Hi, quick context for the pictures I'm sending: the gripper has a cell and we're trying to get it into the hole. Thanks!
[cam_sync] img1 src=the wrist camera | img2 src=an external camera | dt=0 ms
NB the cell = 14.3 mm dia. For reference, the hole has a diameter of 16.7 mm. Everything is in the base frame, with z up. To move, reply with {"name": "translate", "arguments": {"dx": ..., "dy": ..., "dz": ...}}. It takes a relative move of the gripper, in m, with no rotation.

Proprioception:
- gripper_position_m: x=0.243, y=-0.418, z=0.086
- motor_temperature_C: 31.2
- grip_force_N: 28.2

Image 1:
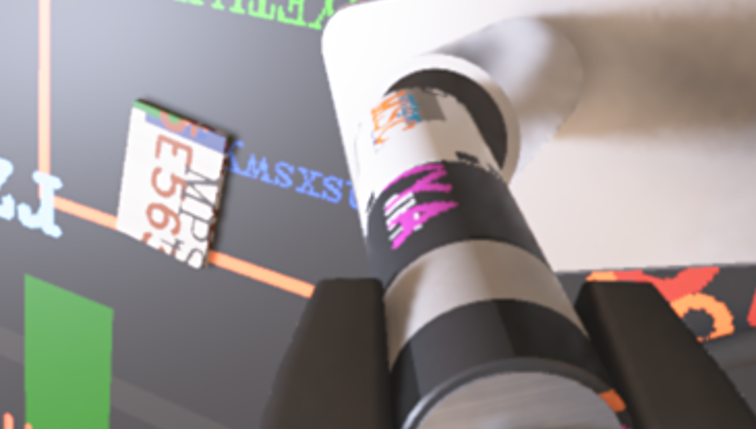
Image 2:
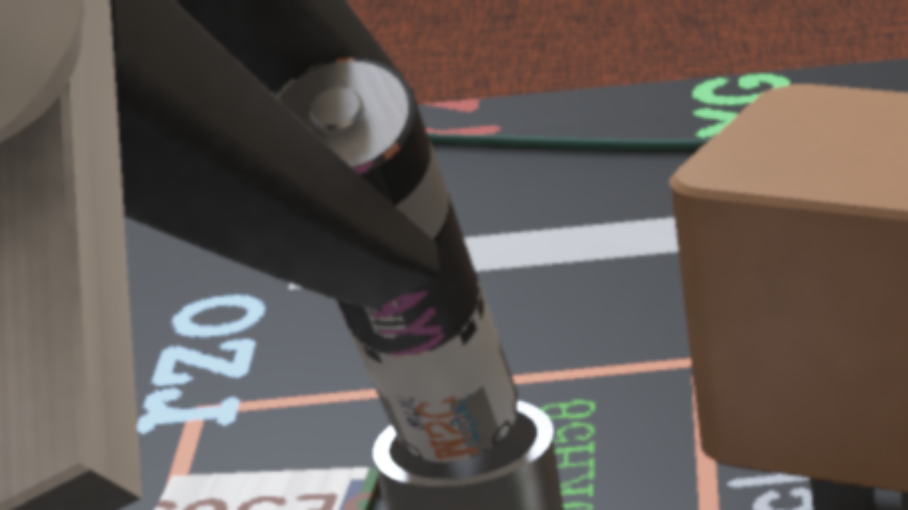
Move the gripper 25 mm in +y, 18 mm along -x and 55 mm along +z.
{"name": "translate", "arguments": {"dx": -0.018, "dy": 0.025, "dz": 0.055}}
